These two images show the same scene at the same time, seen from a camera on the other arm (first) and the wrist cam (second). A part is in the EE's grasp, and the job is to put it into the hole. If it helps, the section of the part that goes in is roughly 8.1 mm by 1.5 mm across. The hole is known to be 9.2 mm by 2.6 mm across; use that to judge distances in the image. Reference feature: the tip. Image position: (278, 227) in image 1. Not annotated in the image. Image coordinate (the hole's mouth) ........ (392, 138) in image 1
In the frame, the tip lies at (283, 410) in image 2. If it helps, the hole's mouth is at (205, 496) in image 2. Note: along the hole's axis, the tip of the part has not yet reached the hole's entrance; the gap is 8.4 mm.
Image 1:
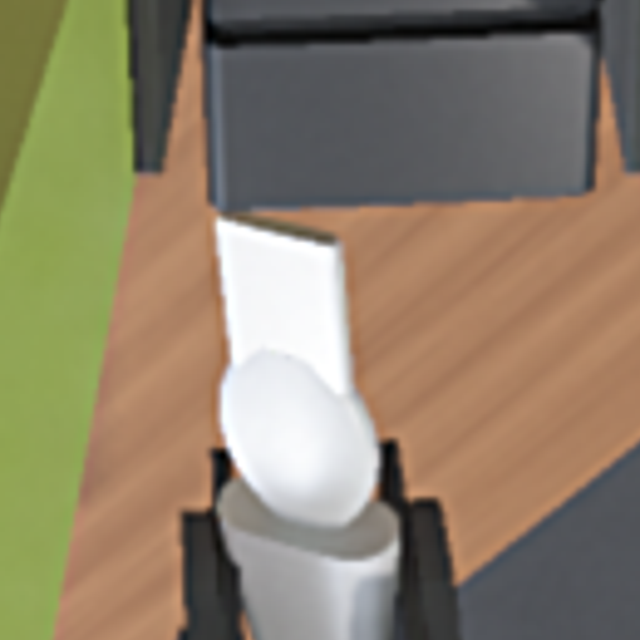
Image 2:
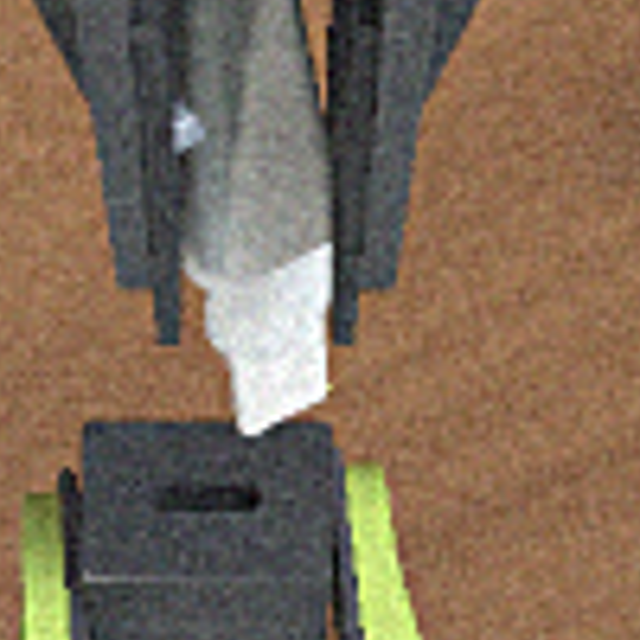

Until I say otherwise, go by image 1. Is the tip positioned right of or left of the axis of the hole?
left

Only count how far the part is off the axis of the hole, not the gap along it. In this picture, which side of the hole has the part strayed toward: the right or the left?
It has strayed toward the left.

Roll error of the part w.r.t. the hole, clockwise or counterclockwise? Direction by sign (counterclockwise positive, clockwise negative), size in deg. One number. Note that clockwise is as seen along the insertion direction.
+29

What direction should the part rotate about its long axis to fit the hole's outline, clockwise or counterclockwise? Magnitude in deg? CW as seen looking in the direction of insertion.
29° clockwise

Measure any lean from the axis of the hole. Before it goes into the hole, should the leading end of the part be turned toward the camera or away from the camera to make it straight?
away

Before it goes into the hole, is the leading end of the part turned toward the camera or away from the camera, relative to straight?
toward

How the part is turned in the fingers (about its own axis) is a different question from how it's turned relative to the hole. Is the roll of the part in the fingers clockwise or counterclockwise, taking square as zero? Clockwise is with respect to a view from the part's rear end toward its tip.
counterclockwise

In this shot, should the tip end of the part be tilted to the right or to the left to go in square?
It should be tilted to the right.

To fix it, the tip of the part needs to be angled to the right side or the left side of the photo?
It needs to be angled to the right side.

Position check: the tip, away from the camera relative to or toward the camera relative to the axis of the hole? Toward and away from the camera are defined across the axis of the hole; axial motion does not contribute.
away
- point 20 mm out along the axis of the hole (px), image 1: (389, 417)
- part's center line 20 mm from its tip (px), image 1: (302, 466)
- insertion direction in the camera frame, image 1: [0.01, -0.93, -0.38]
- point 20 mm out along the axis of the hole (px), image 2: (200, 391)
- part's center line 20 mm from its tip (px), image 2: (267, 272)
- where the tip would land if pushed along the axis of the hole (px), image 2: (282, 453)
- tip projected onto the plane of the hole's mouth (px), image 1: (275, 106)

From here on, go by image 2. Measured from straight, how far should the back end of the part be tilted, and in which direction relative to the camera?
5°, toward the camera

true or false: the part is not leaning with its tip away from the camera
true

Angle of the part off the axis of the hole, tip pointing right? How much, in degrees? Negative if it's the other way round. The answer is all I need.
+4

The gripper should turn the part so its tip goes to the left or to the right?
So the tip goes to the left.
